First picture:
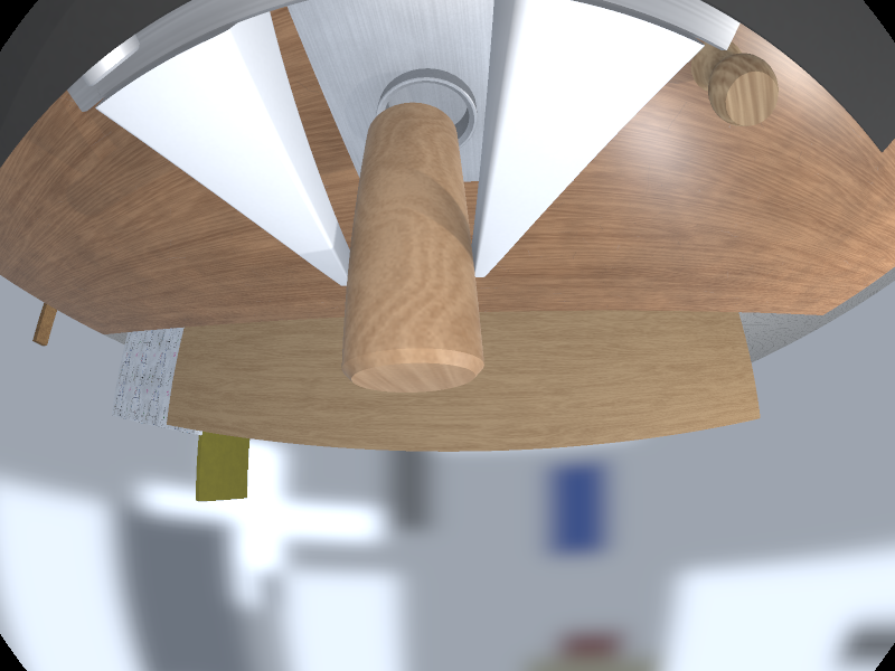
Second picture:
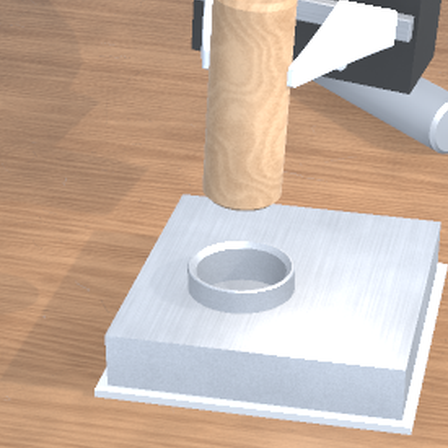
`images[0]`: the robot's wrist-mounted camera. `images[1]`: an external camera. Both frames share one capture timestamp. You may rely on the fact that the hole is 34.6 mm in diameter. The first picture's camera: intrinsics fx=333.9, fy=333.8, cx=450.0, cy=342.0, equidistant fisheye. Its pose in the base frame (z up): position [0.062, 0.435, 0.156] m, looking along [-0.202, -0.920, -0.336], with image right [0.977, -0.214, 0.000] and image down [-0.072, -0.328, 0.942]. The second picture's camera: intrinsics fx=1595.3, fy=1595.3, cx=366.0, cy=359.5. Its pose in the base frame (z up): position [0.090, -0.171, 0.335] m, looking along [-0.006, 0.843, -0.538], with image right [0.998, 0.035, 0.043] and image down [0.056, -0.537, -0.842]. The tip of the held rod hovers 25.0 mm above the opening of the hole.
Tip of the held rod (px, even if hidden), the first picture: [412, 136]
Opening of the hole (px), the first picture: [426, 120]
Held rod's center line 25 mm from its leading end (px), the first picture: [411, 184]
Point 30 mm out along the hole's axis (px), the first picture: [422, 165]
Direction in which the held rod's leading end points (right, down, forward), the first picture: [-0.06, -0.94, 0.33]
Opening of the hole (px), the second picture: [241, 265]
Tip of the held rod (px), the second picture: [241, 194]
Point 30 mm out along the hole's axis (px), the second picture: [241, 194]
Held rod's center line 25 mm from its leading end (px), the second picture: [245, 135]
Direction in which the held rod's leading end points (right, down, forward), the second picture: [-0.10, 0.83, 0.55]
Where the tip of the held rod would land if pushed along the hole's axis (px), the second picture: [241, 252]
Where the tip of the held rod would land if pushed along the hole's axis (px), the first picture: [417, 102]
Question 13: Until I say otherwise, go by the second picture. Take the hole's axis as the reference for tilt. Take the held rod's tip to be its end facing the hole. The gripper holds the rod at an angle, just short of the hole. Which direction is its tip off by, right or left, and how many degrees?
Left, 3.4 degrees
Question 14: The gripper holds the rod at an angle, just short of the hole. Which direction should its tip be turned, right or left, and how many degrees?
Right, 3.4 degrees
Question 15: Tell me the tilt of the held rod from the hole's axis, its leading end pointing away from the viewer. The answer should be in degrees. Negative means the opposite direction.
1.2
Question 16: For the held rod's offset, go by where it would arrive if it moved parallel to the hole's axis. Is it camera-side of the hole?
No.
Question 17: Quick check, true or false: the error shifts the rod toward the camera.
False
